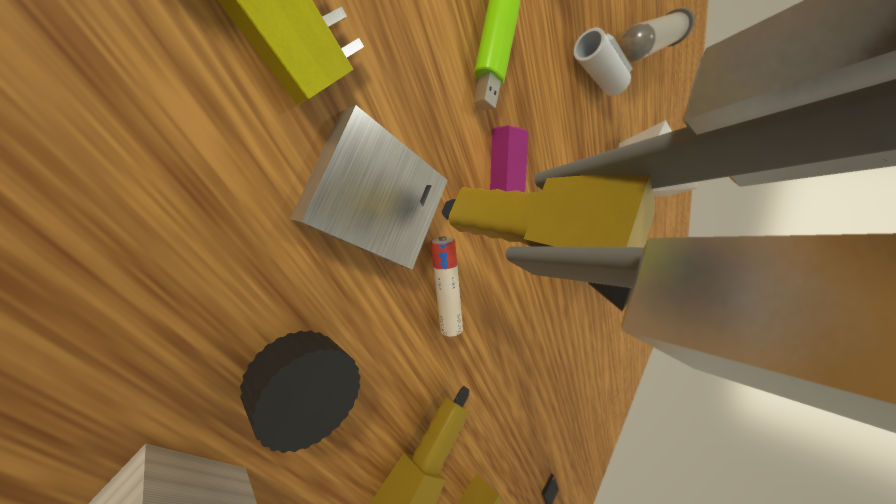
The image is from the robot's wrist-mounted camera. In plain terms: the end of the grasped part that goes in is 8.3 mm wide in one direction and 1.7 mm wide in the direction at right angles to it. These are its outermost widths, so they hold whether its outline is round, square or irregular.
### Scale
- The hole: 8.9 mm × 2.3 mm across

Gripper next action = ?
Tilt the grasped part's tail end 3 degrees up in the image and 3 degrees toward the camera, pivoting on its tip. Twist it 2 degrees counterclockwise, as seen from its tail end. Shift the grasped part 4.3 mm up in the image and 2.6 mm toward the camera. Then push it straight in.

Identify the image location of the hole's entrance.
[425, 194]

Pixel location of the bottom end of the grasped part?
[444, 207]

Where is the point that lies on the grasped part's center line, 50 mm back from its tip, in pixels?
[590, 226]

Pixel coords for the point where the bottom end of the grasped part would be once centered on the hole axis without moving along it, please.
[439, 195]

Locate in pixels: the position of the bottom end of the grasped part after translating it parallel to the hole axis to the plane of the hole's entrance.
[430, 206]
